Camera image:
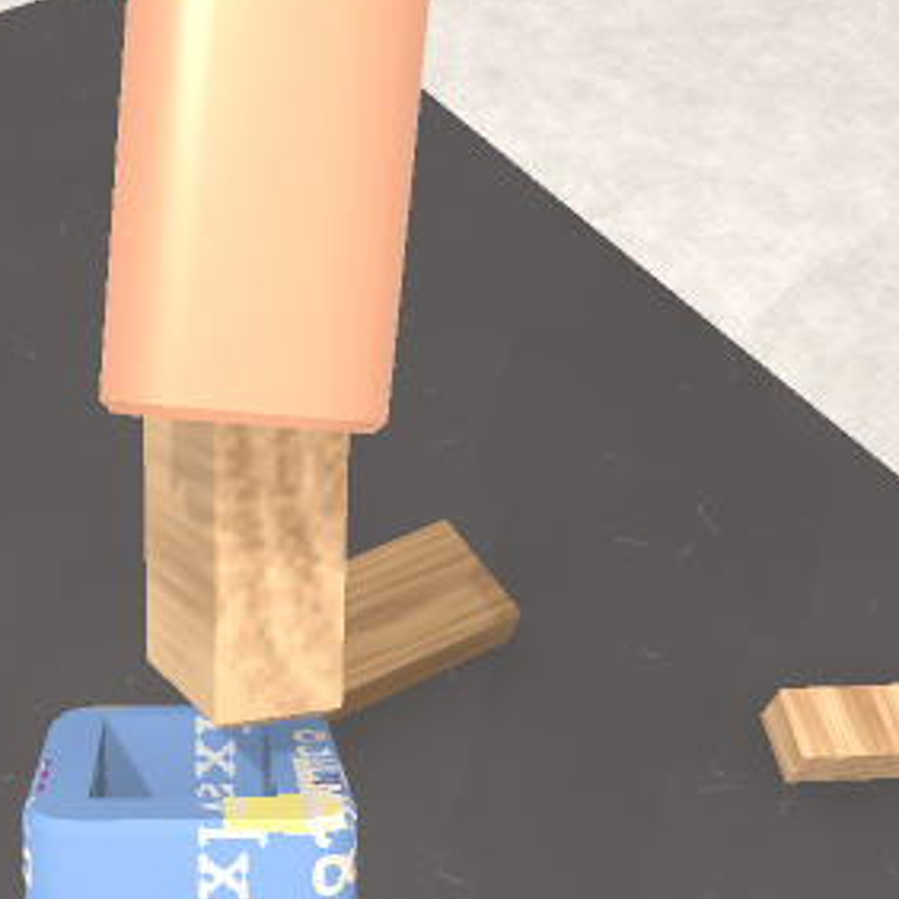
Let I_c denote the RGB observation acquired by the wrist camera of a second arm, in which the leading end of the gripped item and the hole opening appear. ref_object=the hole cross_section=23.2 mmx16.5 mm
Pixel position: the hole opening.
(183,753)
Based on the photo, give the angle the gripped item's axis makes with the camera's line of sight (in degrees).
69.5°
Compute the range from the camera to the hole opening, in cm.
12.8 cm
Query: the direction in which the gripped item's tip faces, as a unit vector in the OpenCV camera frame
[0.01, 0.96, 0.27]
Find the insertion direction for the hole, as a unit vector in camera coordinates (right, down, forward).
[0.01, 0.98, 0.21]
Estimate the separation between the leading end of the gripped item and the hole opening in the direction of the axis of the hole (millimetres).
5 mm
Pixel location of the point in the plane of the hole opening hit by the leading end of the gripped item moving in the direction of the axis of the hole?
(239,741)
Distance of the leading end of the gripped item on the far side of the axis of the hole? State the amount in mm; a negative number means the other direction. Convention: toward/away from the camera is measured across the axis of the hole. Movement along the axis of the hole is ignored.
3
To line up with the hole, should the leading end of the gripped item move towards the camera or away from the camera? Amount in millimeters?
towards, 3 mm
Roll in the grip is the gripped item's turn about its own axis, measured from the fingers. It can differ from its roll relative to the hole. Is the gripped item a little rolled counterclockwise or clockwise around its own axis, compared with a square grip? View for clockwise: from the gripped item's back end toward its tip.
counterclockwise
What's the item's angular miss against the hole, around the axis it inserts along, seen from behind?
19.9 degrees counterclockwise
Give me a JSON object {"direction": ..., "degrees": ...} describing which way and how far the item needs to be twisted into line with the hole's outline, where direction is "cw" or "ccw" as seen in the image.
{"direction": "cw", "degrees": 19.9}
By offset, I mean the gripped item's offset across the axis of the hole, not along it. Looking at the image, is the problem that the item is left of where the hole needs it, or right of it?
It's right of it.
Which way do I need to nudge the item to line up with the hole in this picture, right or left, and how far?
Left, 5 mm
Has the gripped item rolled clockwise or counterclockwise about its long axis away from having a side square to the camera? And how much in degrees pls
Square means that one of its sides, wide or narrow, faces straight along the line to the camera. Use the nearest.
counterclockwise, 22.2°
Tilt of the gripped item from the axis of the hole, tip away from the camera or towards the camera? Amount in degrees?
away, 3.8°
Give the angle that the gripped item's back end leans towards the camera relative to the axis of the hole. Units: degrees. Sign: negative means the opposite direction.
3.8
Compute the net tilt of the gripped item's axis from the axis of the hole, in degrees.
3.8°
